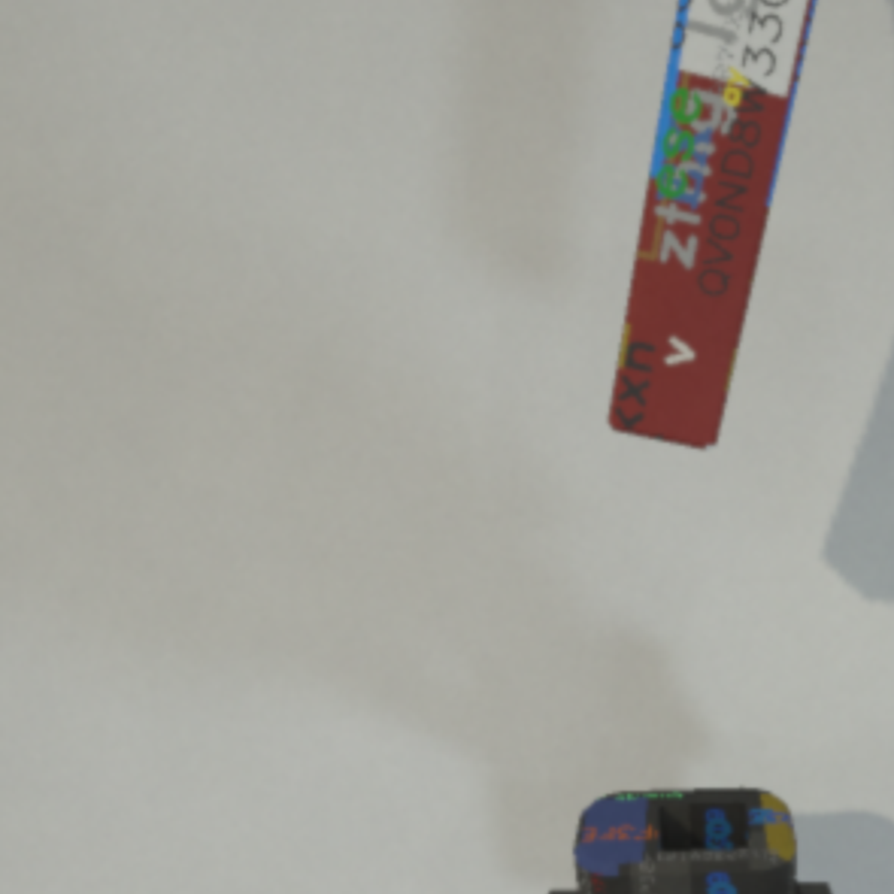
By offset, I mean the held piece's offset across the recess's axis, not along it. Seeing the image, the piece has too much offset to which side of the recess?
The left
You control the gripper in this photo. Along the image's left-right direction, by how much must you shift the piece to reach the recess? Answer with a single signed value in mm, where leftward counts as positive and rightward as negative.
-4 mm
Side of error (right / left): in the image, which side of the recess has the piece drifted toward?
Left
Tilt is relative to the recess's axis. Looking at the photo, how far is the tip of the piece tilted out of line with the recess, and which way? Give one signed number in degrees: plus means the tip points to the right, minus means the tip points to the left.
-15°
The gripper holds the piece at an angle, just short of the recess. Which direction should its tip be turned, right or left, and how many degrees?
Right, 15 degrees
